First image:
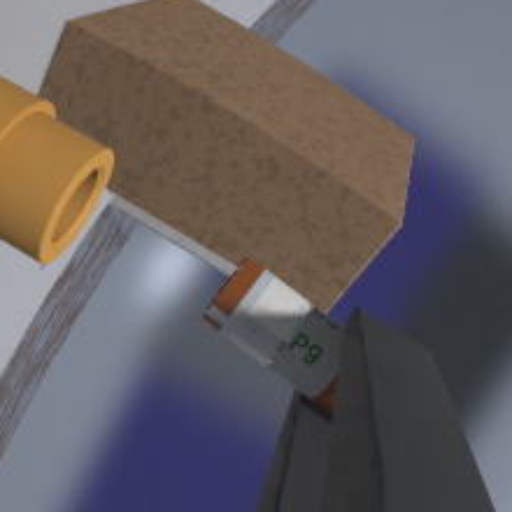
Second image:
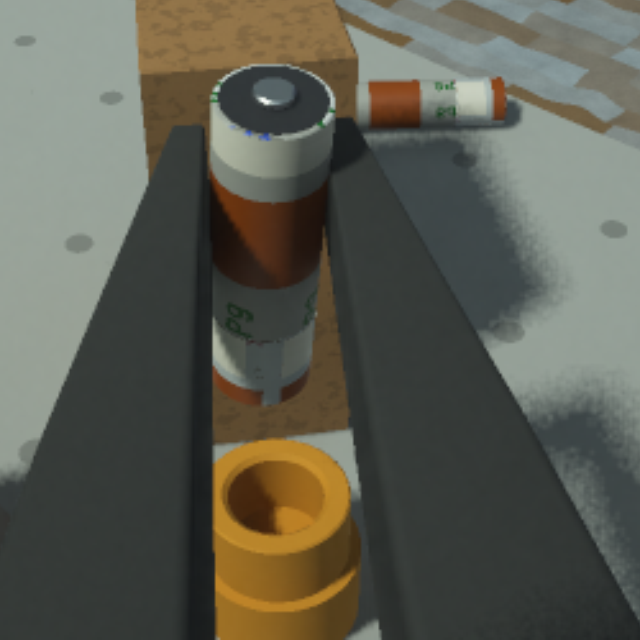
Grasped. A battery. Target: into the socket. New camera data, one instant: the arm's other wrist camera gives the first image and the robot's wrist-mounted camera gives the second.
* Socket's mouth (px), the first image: (78, 208)
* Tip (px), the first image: (223, 286)
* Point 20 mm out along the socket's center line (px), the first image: (168, 261)
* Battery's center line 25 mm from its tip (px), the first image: (331, 366)
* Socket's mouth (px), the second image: (275, 493)
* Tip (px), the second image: (259, 368)
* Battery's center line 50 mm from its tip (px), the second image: (273, 98)
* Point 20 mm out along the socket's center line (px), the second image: (272, 417)
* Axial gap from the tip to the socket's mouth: 31.2 mm
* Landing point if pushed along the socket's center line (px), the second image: (266, 493)
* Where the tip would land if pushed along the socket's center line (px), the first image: (81, 201)

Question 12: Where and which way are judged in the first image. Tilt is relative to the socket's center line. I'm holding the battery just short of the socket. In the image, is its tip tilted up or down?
Up

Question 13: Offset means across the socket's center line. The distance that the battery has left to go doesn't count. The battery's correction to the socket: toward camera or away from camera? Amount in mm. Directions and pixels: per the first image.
Away from camera, 0.8 mm.

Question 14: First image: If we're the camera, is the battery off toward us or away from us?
toward us

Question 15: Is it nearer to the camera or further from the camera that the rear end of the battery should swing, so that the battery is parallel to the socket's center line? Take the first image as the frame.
Further

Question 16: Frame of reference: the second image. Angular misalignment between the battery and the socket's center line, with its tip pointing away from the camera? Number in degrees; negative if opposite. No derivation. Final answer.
5

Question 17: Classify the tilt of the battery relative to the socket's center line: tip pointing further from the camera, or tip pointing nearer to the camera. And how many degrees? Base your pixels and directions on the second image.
Further, 5°
